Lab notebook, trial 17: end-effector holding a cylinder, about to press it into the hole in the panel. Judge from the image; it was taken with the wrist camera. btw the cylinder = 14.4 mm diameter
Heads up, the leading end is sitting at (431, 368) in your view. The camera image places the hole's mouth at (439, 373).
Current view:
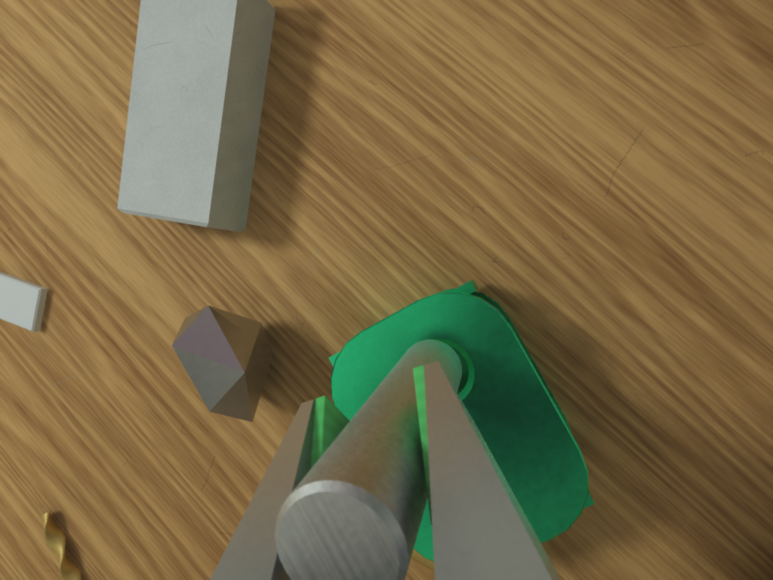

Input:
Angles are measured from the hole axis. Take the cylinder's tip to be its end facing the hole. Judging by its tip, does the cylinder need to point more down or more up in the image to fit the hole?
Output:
down
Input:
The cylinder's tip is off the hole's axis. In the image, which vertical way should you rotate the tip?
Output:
Down
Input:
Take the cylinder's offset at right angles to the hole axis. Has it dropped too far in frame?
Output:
No
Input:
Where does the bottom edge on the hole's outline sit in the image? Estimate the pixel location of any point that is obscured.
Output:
(439, 401)
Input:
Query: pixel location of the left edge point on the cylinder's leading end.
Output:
(405, 366)
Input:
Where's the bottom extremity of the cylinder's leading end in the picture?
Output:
(432, 394)
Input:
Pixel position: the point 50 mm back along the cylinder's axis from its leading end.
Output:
(375, 477)
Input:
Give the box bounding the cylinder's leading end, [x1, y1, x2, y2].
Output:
[405, 342, 458, 394]
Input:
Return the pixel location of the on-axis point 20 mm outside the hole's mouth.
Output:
(426, 393)
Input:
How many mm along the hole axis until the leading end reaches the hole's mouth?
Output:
Hard to tell from nearly end-on: about 0 to 10 mm. A look from the side would settle it.
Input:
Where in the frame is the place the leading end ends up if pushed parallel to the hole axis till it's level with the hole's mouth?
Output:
(436, 361)
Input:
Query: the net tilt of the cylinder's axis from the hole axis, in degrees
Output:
4 degrees
